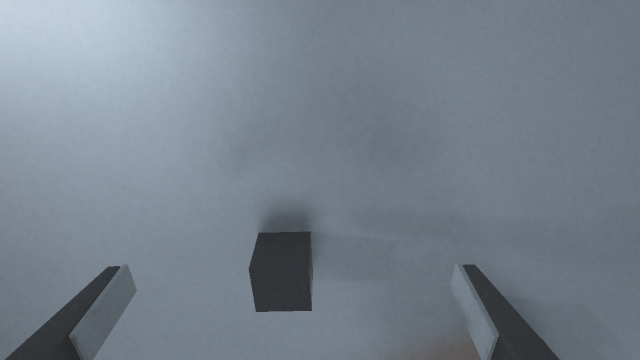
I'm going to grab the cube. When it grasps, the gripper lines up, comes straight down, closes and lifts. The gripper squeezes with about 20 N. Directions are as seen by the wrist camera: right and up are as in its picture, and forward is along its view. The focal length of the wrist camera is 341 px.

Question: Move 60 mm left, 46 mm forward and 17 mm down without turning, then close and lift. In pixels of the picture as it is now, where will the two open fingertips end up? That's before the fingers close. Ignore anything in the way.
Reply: (58, 285) and (284, 284)

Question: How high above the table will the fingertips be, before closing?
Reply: 18 mm

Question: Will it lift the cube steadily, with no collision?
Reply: No.
